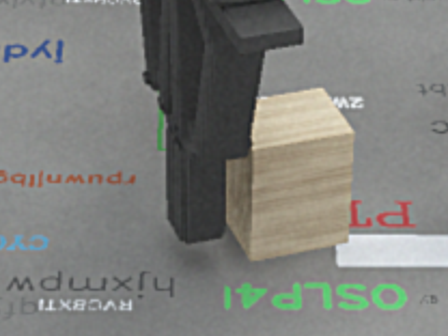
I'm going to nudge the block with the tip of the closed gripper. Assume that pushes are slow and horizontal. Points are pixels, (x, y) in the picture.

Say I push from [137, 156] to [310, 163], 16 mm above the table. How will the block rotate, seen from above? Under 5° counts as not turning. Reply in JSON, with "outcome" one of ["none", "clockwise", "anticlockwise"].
{"outcome": "clockwise"}
